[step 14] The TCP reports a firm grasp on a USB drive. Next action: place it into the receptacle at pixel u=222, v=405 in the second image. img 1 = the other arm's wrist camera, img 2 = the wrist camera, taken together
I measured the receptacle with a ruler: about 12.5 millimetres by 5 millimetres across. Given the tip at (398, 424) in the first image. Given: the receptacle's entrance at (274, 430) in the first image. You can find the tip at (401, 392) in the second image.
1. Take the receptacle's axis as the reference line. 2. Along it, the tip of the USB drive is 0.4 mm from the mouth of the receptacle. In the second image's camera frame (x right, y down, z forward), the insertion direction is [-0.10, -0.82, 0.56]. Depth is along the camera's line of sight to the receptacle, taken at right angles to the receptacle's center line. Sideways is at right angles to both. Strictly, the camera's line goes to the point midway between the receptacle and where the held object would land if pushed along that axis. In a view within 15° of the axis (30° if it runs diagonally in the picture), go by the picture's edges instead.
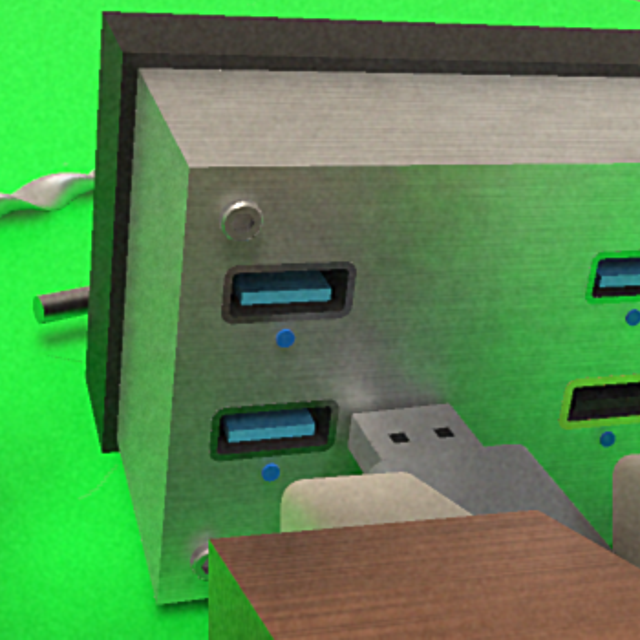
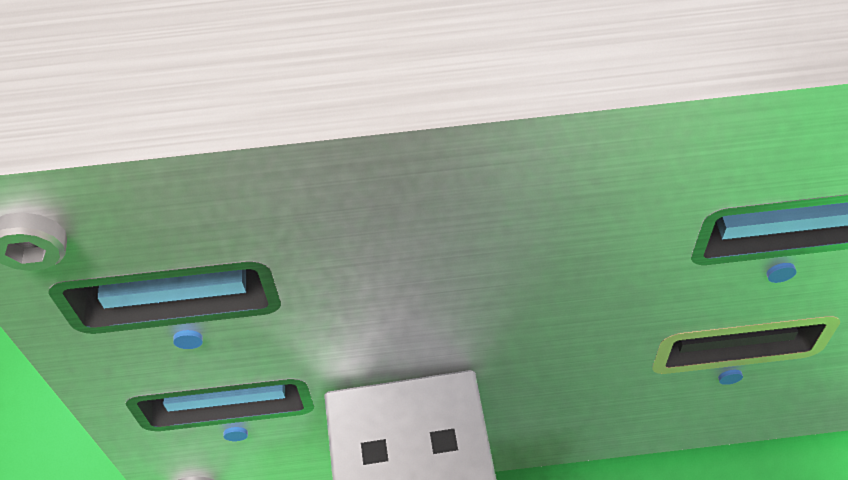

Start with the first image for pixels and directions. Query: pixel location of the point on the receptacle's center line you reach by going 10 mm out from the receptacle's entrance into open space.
(299, 485)
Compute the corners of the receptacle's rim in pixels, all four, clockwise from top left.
(219, 414), (332, 405), (327, 444), (216, 455)
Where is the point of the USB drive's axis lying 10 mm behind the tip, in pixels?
(435, 476)
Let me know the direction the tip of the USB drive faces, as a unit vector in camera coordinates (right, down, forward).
[-0.36, -0.34, 0.87]
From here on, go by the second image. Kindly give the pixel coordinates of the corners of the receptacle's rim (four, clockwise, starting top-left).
(135, 401), (295, 382), (304, 409), (152, 427)
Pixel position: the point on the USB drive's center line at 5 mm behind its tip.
(409, 449)
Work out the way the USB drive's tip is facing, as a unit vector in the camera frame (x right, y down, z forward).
[-0.15, -0.81, 0.57]
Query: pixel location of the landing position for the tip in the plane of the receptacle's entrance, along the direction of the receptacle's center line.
(400, 387)
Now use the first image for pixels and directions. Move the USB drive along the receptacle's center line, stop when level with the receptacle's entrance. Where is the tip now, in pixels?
(397, 422)
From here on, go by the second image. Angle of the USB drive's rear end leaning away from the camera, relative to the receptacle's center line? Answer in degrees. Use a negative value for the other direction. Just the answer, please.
-1
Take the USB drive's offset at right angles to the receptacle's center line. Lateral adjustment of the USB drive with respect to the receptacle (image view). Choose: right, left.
Left
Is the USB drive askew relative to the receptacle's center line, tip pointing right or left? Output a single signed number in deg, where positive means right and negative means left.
-2
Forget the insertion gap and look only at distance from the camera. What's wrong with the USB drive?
Too close to the camera.
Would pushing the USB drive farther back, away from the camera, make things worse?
No
